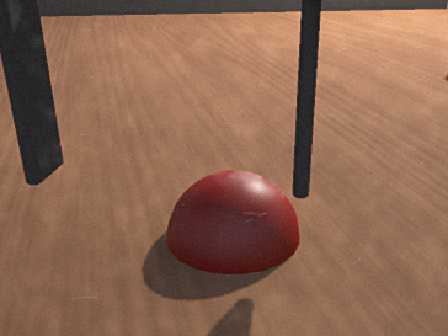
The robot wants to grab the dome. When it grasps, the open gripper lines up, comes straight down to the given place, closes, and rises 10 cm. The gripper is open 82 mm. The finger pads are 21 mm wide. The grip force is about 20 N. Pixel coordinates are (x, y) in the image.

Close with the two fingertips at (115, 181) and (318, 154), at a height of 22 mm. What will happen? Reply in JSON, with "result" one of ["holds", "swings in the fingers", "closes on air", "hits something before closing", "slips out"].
{"result": "slips out"}
